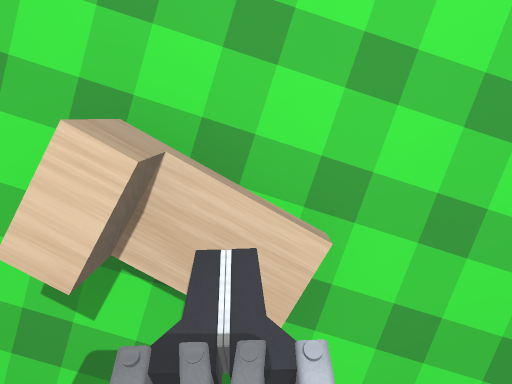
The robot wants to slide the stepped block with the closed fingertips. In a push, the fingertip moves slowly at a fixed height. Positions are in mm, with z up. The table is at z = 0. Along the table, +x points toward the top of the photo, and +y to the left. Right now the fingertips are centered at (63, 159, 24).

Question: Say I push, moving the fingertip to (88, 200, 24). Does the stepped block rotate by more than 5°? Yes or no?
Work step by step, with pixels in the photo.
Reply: The push goes from (228, 266) to (86, 184).
In the photo, it goes mostly left.
The center of mass is at (159, 218). Projected to the push's height, it's at (153, 225).
The push's line passes through the center of mass.
Pushing left, through the center of mass, slides it with almost no turn.
Answer: No

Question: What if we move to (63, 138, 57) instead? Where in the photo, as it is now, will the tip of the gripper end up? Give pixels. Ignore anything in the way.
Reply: (309, 315)
